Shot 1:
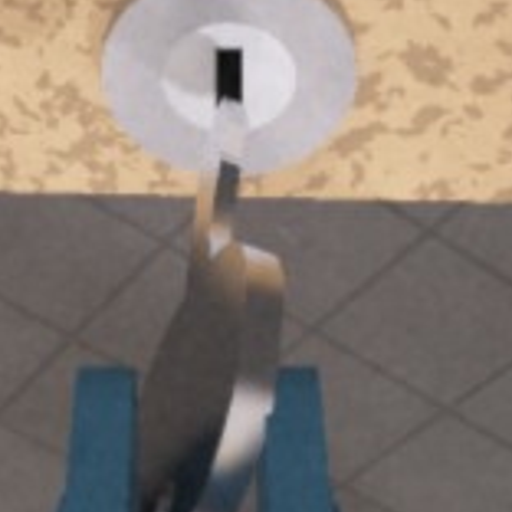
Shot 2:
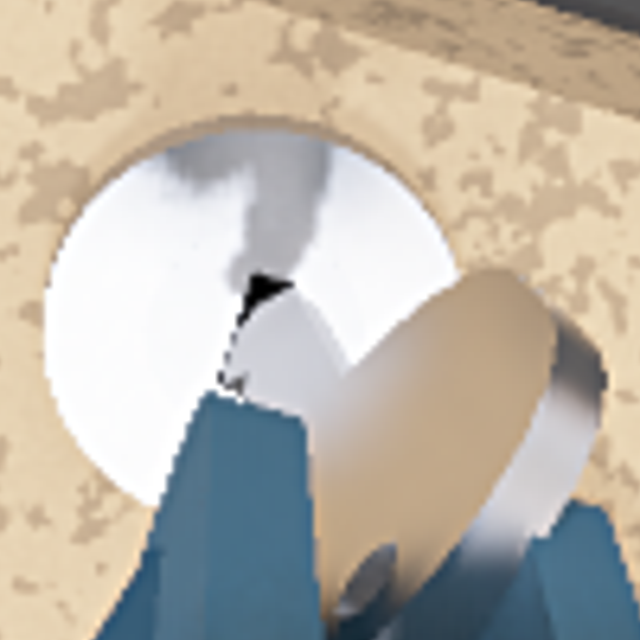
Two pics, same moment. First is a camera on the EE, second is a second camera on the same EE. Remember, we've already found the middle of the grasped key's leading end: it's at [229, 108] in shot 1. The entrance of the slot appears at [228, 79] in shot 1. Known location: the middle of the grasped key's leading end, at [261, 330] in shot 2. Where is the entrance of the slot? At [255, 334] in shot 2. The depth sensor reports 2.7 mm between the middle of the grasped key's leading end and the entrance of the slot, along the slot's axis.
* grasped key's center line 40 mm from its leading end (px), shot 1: [189, 456]
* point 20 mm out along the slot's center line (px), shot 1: [224, 222]
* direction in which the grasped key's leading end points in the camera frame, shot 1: [0.09, -0.82, 0.56]
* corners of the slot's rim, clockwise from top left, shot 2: [252, 270], [296, 283], [257, 398], [214, 385]
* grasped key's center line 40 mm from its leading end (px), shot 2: [375, 562]
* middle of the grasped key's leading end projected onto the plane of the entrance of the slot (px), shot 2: [259, 314]
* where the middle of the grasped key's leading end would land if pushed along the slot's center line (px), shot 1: [230, 89]
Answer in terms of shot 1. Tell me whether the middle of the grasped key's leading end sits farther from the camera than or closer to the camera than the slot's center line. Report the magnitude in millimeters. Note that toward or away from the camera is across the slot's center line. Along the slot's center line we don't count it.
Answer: farther, 1.2 mm
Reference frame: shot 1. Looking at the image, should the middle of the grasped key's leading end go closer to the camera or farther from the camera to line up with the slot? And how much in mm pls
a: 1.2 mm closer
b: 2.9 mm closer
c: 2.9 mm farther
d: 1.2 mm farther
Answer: a
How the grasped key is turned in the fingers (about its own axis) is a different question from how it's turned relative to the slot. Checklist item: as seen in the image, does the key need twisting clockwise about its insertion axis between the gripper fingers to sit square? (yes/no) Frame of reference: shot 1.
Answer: No
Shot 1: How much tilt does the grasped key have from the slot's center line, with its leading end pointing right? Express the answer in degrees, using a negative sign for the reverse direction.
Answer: 3
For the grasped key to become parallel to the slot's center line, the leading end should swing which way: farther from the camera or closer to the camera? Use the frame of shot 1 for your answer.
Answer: farther
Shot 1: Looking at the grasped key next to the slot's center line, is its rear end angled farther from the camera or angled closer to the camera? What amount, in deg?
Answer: farther, 5°
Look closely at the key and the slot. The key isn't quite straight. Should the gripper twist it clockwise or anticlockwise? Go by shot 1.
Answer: anticlockwise
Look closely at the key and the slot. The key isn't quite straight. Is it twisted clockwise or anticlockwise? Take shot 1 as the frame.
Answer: clockwise
